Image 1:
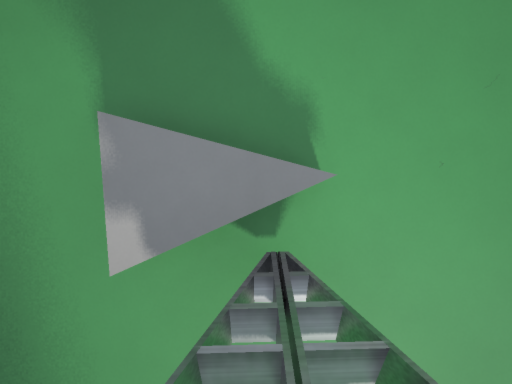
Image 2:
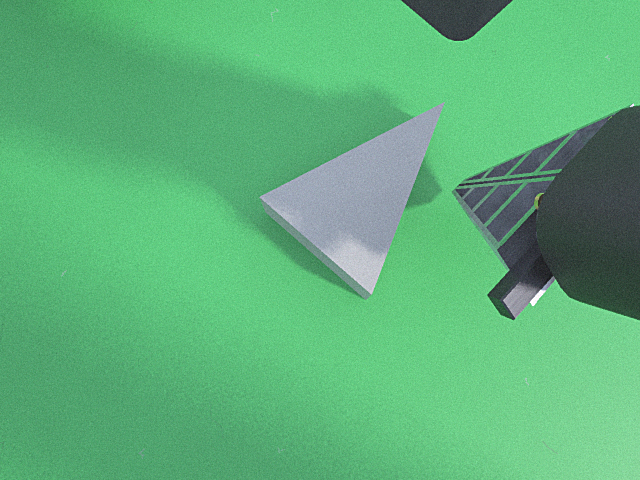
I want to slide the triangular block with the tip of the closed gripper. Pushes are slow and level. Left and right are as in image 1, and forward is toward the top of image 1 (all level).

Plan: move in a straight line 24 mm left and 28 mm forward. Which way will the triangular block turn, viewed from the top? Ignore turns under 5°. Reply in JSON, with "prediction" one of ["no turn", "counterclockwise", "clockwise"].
{"prediction": "counterclockwise"}

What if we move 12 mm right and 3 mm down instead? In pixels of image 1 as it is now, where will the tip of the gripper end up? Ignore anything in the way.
(305, 259)
